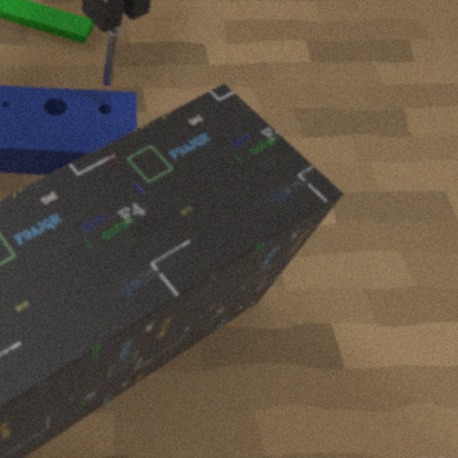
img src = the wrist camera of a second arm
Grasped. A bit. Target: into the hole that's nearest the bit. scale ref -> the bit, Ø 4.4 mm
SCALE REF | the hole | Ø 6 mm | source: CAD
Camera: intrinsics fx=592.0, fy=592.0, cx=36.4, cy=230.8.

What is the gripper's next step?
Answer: It's lined up and straight, so push it straight in.
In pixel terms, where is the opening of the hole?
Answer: (105,109)
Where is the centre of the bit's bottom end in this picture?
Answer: (107,83)
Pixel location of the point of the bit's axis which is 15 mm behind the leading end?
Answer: (111,55)
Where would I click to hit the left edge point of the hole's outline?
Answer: (98,108)
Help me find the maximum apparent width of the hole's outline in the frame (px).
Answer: 14
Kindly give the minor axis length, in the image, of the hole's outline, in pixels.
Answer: 10
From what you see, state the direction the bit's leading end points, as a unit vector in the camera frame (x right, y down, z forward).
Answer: [0.01, 0.51, 0.86]
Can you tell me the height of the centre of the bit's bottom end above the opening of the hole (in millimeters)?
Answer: 15.8
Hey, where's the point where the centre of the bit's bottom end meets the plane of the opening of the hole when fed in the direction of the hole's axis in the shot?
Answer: (103,109)
